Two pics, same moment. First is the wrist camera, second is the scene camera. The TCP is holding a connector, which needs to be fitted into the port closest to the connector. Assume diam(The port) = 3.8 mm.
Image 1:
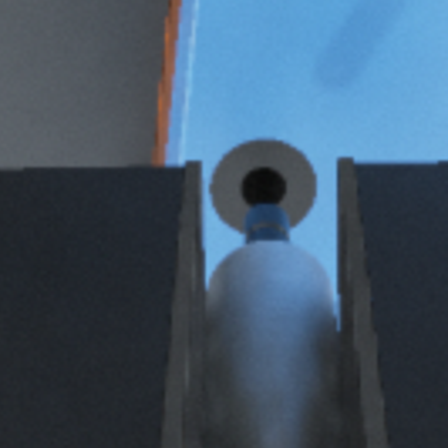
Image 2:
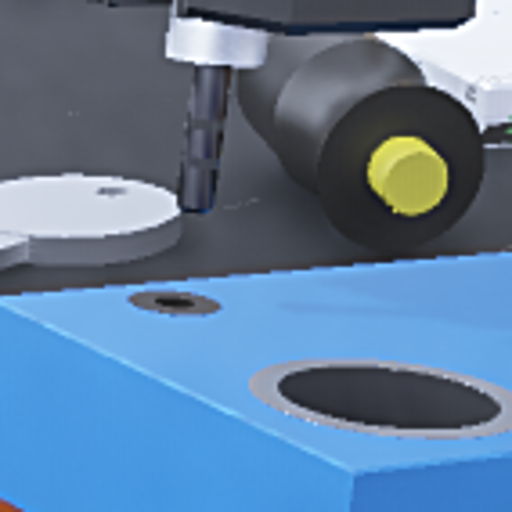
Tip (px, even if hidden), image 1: (266, 221)
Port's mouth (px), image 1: (263, 188)
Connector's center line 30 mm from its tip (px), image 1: (274, 409)
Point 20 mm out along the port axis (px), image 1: (281, 308)
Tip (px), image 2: (193, 211)
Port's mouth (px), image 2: (174, 303)
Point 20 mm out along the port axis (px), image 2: (201, 90)
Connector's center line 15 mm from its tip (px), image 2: (216, 48)
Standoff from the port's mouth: 8.6 mm
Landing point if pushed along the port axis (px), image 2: (182, 300)
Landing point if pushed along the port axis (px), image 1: (259, 174)
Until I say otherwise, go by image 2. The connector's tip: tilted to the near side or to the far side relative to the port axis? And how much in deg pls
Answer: Near side, 4°
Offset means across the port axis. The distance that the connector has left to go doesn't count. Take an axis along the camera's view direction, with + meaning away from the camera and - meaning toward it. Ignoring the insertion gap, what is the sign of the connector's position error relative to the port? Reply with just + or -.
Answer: +
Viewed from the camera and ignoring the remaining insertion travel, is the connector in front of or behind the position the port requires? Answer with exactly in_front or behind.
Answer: behind
